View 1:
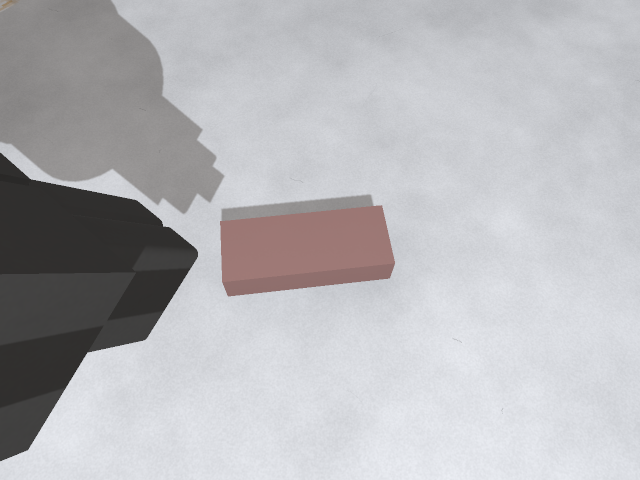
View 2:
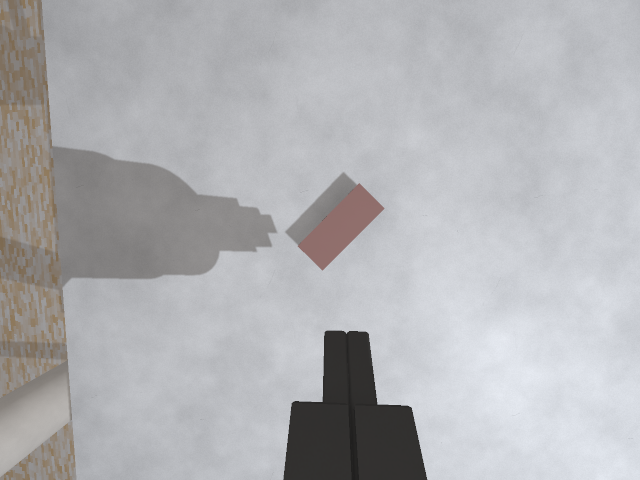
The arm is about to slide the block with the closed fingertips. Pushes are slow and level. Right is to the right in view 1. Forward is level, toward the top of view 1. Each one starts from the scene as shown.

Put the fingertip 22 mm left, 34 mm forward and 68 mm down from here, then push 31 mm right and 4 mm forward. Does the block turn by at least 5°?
No

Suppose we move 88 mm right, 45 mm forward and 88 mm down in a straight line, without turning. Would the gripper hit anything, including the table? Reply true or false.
true
